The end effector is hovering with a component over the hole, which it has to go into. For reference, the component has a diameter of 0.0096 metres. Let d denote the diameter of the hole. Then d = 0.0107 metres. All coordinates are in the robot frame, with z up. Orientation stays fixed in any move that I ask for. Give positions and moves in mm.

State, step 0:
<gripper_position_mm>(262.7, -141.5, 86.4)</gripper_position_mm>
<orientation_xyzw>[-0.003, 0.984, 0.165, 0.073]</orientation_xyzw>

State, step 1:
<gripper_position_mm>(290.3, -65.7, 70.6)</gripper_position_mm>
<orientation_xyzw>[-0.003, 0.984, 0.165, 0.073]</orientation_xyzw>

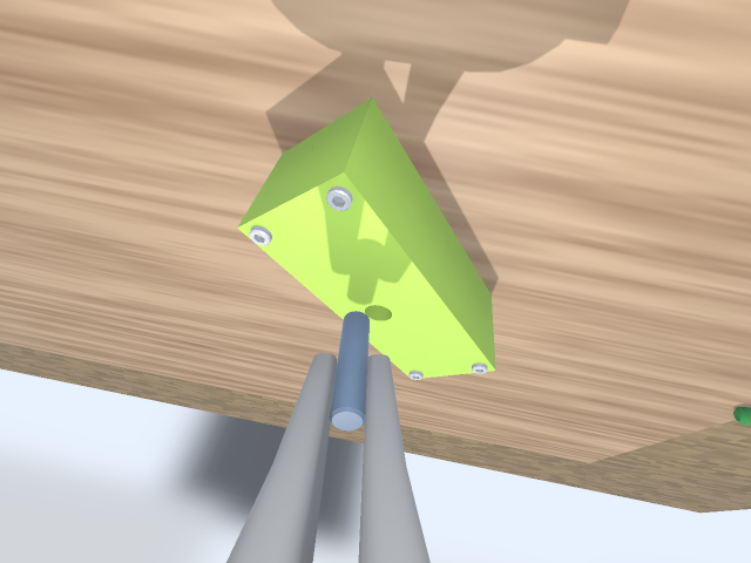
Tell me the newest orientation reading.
[-0.003, 0.984, 0.165, 0.073]
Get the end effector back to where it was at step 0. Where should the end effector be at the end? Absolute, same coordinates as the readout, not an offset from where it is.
(262.7, -141.5, 86.4)
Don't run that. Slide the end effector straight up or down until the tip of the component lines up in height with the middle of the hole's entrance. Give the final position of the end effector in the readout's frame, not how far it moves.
(290.3, -65.7, 63.0)
